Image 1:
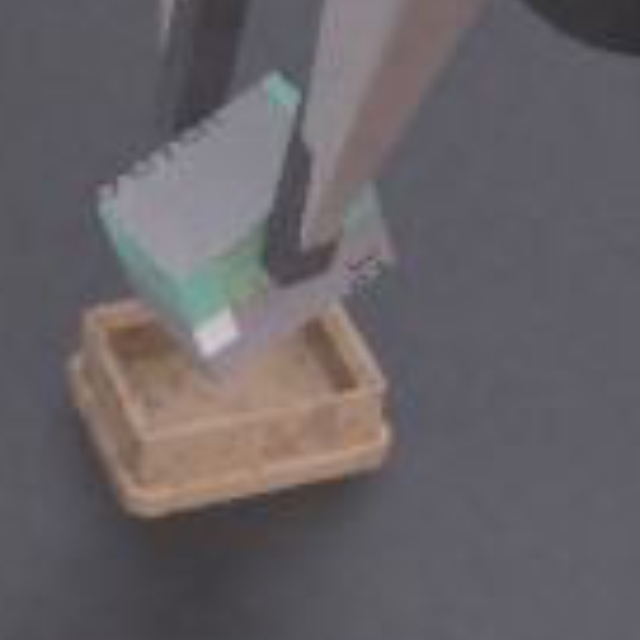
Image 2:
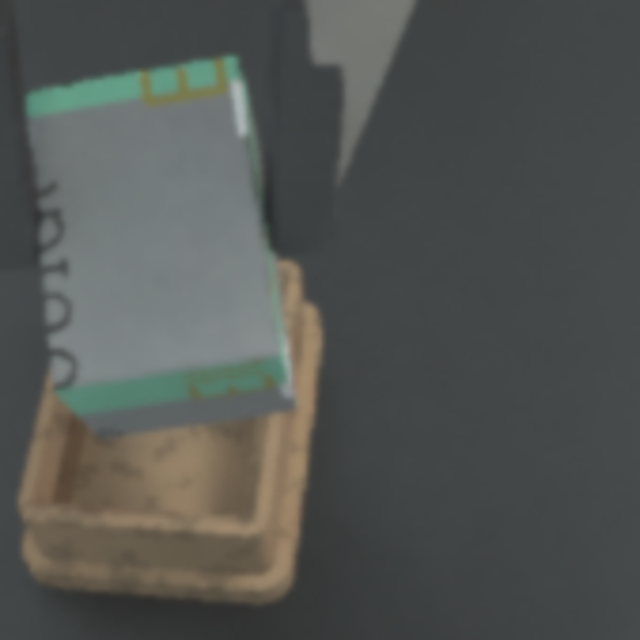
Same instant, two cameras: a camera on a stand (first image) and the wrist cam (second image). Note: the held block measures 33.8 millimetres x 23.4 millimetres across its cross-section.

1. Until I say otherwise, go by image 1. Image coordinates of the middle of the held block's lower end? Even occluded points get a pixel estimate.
[264, 282]
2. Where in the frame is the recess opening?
[232, 349]
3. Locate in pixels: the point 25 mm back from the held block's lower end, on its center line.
[226, 175]
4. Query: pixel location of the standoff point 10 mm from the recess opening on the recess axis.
[237, 303]
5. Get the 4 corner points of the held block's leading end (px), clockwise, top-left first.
[141, 301], [310, 184], [391, 262], [217, 384]
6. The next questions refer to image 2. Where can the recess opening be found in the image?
[164, 384]
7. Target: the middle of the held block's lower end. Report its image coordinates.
[182, 289]
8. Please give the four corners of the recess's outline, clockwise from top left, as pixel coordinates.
[97, 275], [273, 281], [240, 508], [47, 495]
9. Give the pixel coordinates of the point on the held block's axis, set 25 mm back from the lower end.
[147, 218]
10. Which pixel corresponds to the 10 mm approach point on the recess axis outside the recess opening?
[153, 339]
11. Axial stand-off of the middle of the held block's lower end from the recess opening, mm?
17.7 mm
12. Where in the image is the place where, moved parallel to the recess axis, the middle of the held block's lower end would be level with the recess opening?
[200, 372]
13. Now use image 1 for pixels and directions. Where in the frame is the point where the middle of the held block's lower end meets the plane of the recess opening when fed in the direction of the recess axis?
[255, 365]
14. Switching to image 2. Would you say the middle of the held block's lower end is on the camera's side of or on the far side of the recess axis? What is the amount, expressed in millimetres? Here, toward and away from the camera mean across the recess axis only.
Far side, 0.5 mm
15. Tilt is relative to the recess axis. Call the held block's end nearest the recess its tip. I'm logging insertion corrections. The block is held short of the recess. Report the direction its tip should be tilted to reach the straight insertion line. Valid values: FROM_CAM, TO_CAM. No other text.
TO_CAM
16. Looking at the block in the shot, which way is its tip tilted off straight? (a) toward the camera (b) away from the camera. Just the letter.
b
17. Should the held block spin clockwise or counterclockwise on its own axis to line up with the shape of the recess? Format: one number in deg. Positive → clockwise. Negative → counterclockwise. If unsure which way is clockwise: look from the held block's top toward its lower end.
12
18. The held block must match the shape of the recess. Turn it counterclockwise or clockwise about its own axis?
Clockwise
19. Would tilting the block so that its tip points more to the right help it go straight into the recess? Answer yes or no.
no
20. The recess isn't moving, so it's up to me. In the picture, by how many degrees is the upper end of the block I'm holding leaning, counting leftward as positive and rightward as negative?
5°
